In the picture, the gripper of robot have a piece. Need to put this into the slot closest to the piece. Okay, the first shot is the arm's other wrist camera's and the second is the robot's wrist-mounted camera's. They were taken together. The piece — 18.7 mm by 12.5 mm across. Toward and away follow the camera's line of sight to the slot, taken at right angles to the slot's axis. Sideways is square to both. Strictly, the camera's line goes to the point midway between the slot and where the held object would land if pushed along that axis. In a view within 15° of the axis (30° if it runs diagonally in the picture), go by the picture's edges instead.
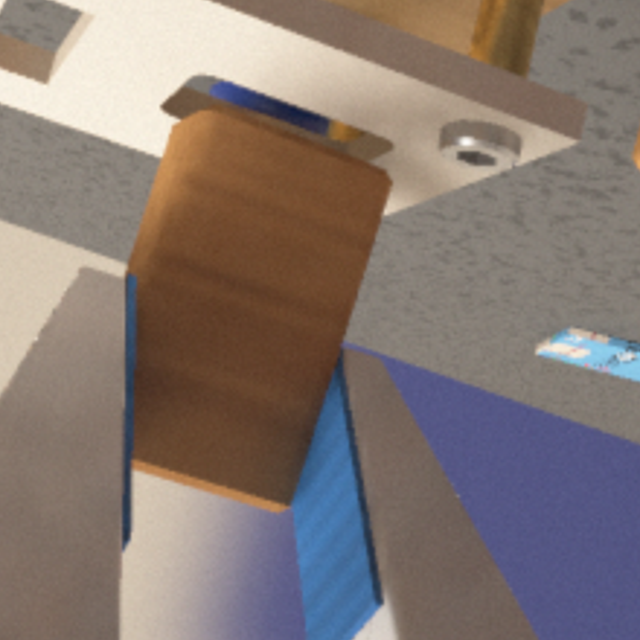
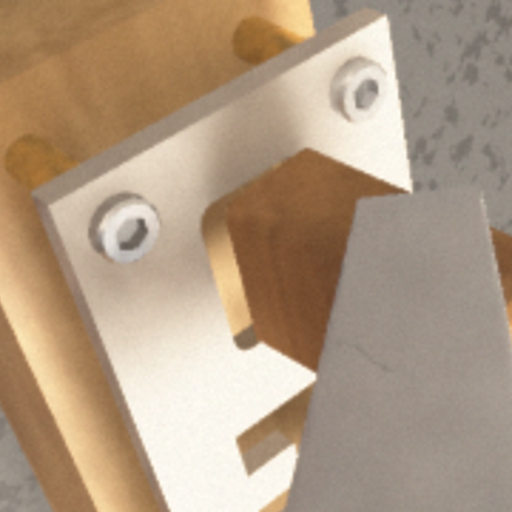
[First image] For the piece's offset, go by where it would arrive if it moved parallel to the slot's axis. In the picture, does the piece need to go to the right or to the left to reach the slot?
It needs to go to the left.
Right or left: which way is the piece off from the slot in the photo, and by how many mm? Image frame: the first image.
Right, 1.1 mm
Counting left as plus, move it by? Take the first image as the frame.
1.1 mm
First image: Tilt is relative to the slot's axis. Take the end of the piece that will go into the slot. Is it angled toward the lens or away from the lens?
Toward the lens
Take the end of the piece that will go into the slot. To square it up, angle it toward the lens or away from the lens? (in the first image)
Away from the lens
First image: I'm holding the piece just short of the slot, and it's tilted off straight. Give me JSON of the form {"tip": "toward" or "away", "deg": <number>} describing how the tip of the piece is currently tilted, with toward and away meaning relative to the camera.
{"tip": "toward", "deg": 6}
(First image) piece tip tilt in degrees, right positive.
4
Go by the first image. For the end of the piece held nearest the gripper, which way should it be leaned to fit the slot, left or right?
right
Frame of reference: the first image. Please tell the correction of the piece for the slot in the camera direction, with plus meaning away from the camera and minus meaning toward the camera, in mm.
-1.3 mm
